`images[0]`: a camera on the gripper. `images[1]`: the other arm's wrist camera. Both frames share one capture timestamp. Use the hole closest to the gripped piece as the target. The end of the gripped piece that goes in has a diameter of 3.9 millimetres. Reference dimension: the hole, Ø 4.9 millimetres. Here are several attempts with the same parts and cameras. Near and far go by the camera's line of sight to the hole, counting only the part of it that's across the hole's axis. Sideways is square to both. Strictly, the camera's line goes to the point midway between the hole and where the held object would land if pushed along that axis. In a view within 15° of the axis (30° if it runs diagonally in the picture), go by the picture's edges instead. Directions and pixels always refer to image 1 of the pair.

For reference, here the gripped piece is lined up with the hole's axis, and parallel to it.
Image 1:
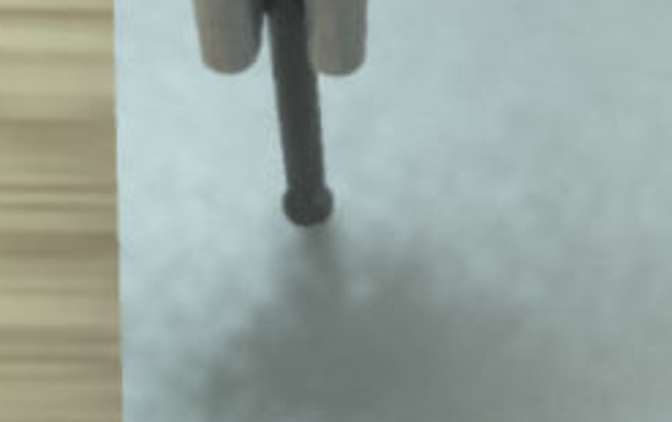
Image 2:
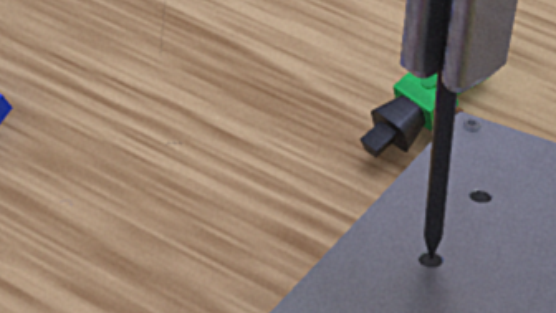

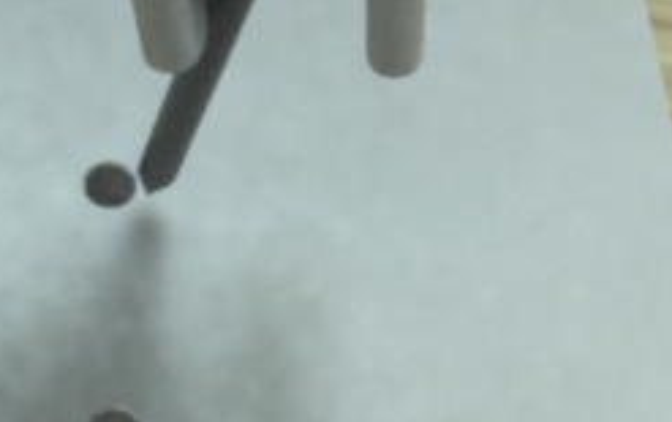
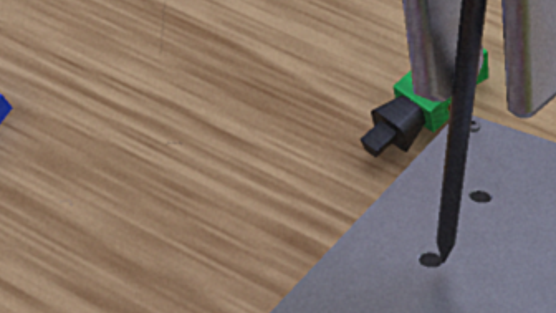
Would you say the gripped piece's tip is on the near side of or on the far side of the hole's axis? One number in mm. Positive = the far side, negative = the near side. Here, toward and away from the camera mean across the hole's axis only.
-1.4
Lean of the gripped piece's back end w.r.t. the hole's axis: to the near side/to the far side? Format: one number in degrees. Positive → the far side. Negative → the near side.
-6
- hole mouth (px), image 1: (110, 184)

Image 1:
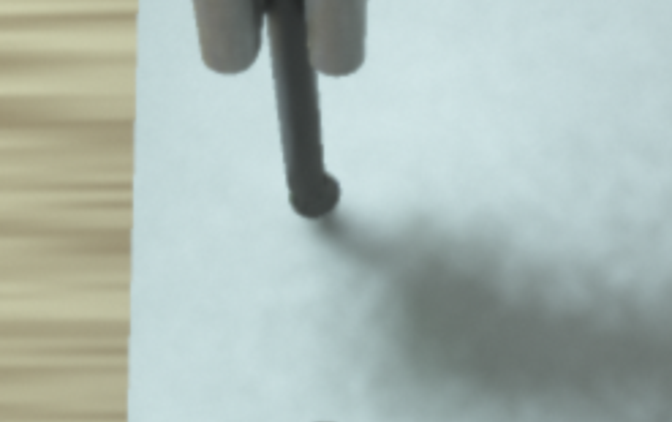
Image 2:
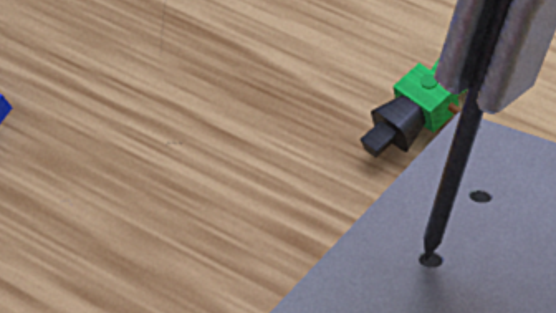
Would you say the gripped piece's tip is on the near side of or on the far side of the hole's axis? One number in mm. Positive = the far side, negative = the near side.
-0.5
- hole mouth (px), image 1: (314, 194)
